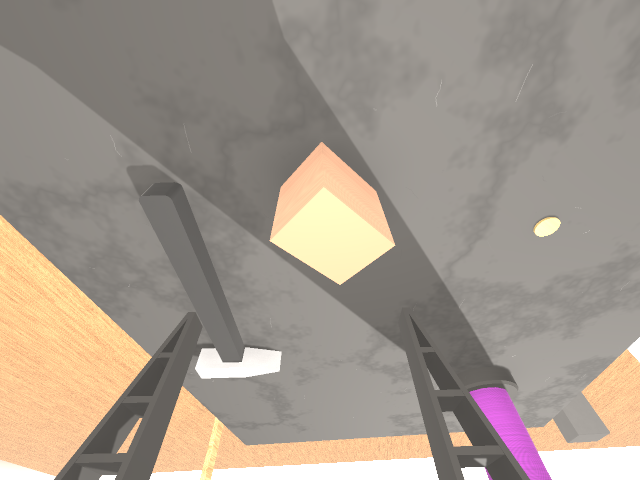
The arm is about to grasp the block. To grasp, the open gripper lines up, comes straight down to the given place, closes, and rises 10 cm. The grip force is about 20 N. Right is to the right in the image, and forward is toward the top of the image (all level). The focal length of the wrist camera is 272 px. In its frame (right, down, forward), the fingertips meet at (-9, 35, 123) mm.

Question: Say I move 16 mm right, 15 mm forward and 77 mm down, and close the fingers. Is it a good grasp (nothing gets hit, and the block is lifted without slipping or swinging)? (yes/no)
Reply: yes

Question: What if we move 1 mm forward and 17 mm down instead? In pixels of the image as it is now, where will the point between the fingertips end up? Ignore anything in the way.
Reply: (301, 287)

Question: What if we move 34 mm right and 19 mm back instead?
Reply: (369, 339)

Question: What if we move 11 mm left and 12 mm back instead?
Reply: (277, 332)

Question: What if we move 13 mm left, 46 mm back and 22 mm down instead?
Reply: (283, 330)

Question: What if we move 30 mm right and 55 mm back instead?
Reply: (355, 373)

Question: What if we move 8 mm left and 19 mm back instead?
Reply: (285, 340)

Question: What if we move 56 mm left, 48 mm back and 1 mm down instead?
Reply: (204, 367)

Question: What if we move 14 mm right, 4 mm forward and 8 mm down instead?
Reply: (329, 297)
